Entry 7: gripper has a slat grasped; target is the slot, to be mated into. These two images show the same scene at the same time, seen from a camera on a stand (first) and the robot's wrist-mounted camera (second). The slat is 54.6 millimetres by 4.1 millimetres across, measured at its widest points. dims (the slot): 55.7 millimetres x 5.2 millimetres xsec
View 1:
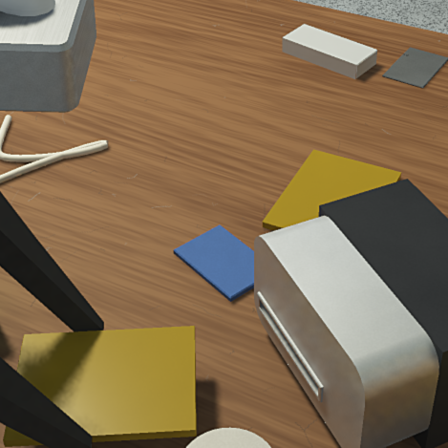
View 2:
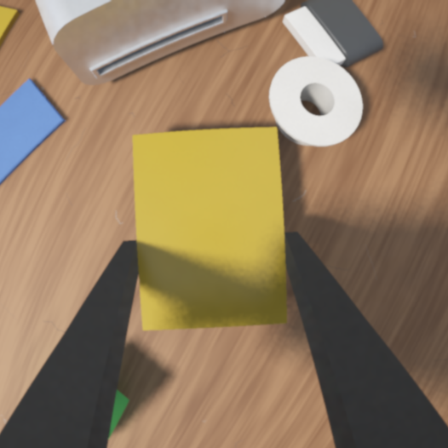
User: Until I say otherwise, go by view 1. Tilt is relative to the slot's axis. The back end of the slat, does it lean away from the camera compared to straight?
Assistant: Yes

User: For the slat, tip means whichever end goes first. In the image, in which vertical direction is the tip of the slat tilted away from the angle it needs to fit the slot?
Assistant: Down
